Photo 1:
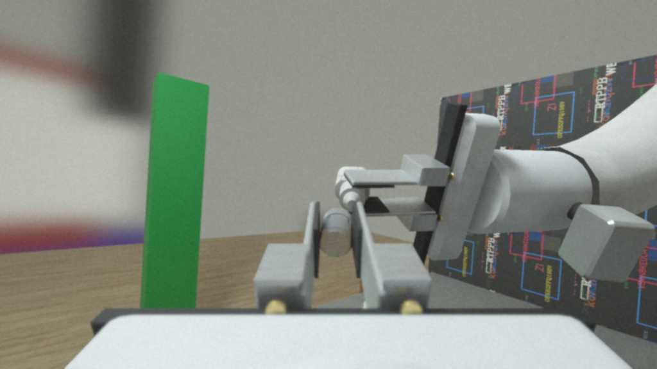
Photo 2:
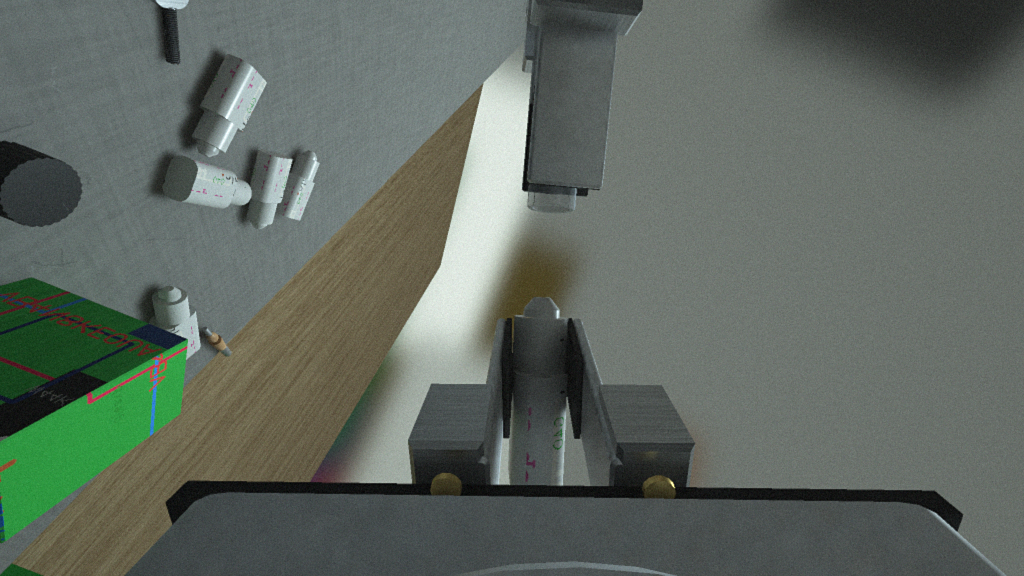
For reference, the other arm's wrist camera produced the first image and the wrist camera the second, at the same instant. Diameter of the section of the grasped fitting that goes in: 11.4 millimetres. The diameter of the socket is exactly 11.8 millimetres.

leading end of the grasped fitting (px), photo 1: (351, 203)
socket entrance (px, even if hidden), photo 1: (338, 221)
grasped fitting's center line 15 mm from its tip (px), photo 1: (352, 194)
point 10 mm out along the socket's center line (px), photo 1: (339, 213)
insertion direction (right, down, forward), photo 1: [-0.09, 0.31, -0.95]
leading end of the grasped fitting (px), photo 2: (542, 297)
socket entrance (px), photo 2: (550, 209)
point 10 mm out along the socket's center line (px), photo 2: (548, 238)
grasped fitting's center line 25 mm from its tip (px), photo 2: (538, 376)
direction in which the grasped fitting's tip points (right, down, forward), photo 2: [0.05, -1.00, 0.00]
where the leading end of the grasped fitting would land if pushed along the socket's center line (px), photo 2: (549, 204)
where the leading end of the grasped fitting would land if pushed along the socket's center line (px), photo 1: (351, 224)

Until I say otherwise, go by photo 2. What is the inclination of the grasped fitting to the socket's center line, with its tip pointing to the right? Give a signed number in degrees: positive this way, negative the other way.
-2

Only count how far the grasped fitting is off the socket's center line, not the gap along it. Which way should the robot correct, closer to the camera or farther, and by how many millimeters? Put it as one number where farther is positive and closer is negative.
+7 mm

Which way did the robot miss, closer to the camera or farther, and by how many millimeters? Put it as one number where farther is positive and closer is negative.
-7 mm

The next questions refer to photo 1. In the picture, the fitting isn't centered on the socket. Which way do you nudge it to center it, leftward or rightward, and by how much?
Leftward, 7 mm
